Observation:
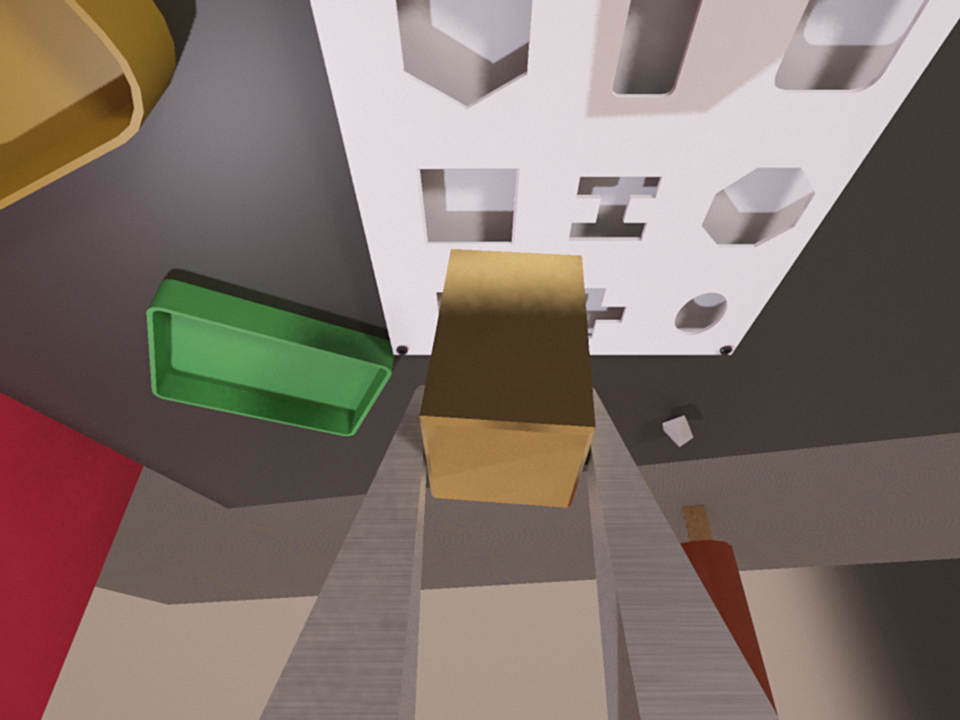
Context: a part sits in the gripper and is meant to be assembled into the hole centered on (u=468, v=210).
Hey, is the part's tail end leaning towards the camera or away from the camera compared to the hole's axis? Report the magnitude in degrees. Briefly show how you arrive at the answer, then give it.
Leading end at [512, 298]
50 mm back along its center line: [504, 443]
If it were straight, that would be at [520, 453]
The difference has a component of 8.8 px towards the camera
At about 1.88 px/mm, that's 8.8 / 1.88 = 4.7 mm
Its tail end leans asin(4.7 / 50) = 5° that way, so its leading end points away from the camera
Answer: towards, 5°
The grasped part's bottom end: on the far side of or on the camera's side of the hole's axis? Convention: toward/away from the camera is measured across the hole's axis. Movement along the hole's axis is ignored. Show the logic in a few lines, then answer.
Leading end at [512, 298], hole at [468, 210]
Gap along the axis ≈ 66.6 mm
Pushed straight in, it lands at [506, 163]
Its miss has a component of 46.1 px towards the camera
Scale that way ≈ 2.23 px/mm
Offset = 46.1 / 2.23 = 20.7 mm
Answer: camera's side
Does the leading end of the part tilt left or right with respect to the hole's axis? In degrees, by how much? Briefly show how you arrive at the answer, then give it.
Leading end at [512, 298]
50 mm back along its center line: [504, 443]
If it were straight, that would be at [520, 453]
The difference has a component of 16.1 px left
At about 4.25 px/mm, that's 16.1 / 4.25 = 3.8 mm
Its tail end leans asin(3.8 / 50) = 4° that way, so its leading end points right
Answer: right, 4°
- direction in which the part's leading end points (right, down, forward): [0.08, -0.76, 0.64]
